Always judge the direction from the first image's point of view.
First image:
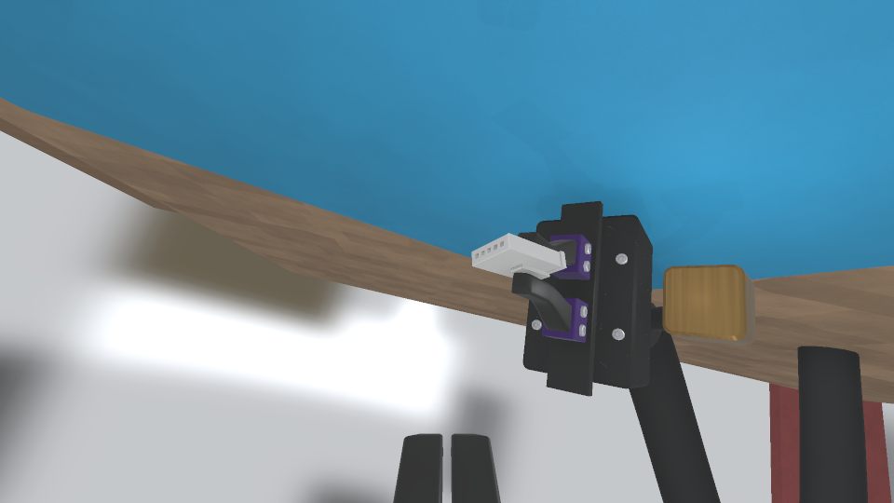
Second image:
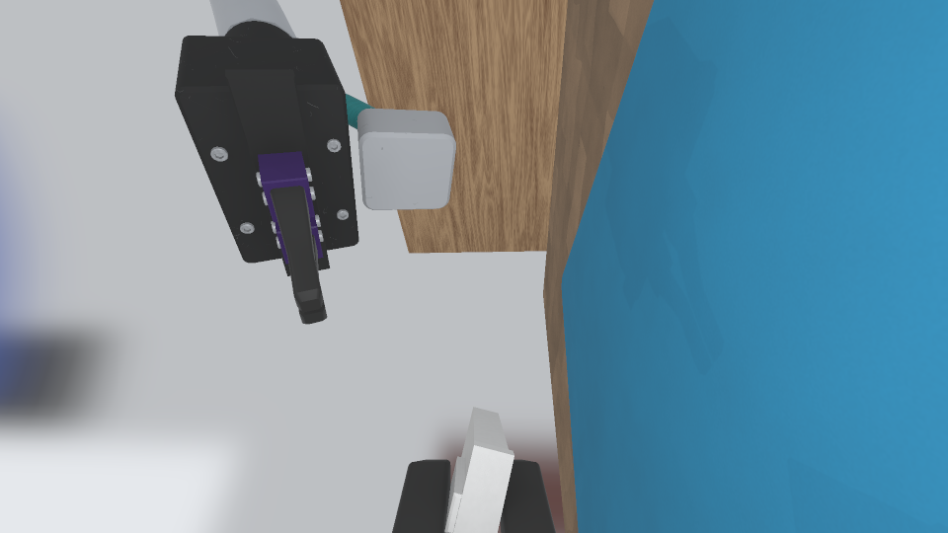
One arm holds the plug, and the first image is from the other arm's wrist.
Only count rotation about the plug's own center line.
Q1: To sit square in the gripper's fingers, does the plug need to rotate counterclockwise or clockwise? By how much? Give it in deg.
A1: Clockwise, 14.0°

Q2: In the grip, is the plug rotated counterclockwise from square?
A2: Yes
